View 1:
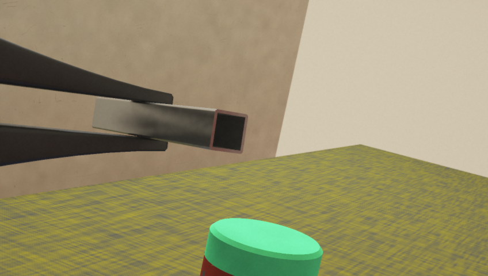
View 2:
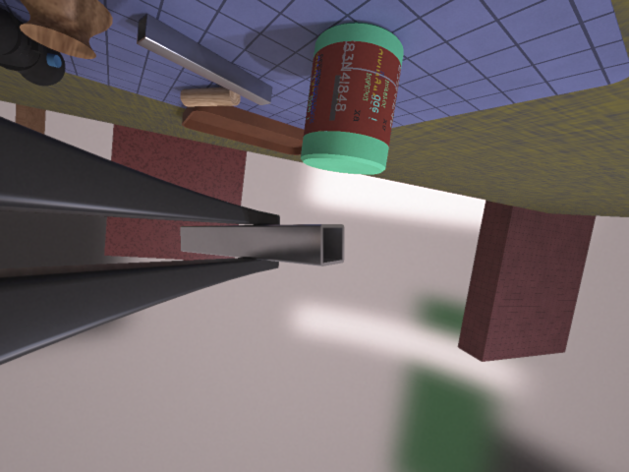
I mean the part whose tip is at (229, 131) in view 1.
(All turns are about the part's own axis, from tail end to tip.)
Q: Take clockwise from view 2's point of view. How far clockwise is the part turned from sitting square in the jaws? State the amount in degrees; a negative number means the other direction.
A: -2
